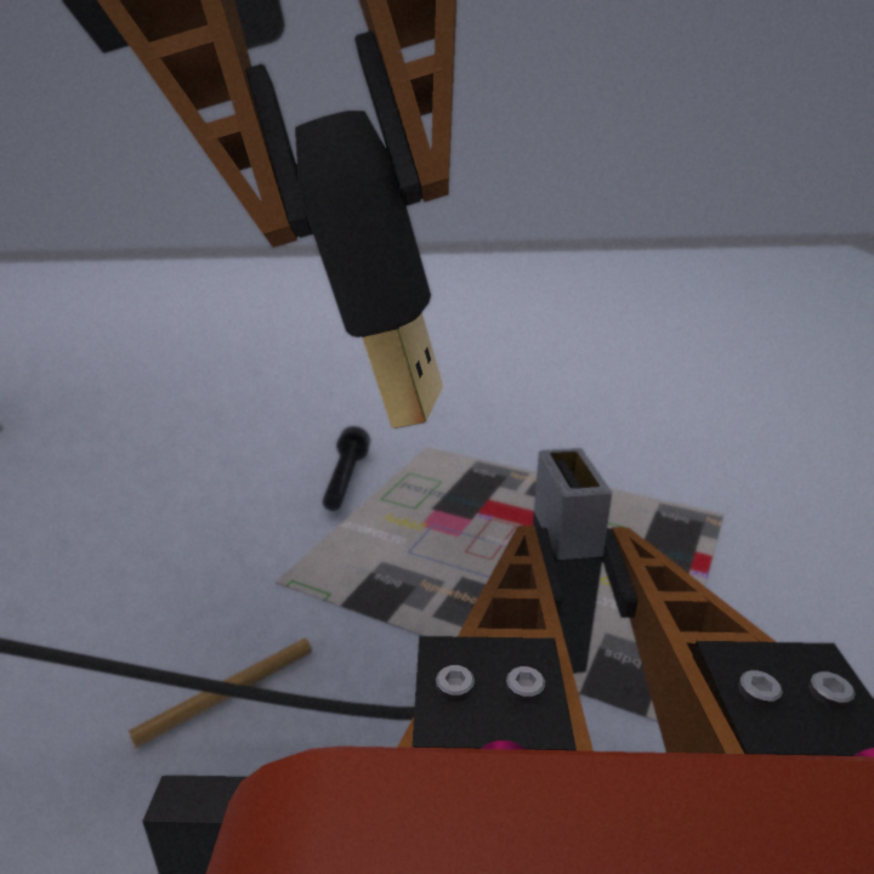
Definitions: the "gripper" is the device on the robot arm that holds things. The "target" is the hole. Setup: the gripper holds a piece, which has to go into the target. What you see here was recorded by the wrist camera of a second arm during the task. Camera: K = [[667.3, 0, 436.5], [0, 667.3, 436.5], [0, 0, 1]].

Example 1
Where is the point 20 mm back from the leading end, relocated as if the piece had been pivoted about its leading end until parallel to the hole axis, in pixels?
(417, 247)

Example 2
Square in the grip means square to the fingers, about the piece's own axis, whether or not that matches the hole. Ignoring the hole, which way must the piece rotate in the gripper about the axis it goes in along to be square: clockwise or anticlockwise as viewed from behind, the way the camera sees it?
anticlockwise

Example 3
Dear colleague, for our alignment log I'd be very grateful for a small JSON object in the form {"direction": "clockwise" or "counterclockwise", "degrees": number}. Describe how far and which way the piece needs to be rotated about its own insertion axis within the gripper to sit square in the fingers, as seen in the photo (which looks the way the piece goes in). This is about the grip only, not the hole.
{"direction": "counterclockwise", "degrees": 17}

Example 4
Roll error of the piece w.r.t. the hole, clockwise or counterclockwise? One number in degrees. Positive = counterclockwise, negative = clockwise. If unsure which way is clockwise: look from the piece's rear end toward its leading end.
-18

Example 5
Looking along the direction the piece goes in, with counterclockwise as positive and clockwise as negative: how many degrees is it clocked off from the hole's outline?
-18°

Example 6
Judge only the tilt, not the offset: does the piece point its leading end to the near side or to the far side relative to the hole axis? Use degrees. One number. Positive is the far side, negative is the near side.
-2

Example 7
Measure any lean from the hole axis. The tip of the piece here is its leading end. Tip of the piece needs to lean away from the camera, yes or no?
Yes

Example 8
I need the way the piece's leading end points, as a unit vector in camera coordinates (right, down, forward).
[0.27, 0.89, 0.37]

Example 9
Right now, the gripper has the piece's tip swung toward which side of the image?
Right

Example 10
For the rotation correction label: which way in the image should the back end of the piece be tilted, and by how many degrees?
Right, 16°

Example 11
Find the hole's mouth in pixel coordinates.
(573, 469)

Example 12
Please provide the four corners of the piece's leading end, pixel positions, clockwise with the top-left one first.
(412, 393), (444, 387), (426, 423), (391, 430)

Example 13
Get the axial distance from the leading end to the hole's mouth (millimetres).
22.0

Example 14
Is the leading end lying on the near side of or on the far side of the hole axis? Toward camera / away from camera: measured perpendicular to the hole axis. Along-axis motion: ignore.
near side

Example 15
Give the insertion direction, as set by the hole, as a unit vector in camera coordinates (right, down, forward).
[0.00, 0.89, 0.45]

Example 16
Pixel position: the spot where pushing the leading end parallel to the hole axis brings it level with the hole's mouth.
(420, 548)

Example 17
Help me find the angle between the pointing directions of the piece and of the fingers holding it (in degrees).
28

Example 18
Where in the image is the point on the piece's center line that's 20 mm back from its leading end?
(371, 251)

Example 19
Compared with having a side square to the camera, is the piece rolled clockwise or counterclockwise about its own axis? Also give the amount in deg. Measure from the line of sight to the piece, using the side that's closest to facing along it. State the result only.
18° clockwise

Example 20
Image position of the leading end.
(419, 407)
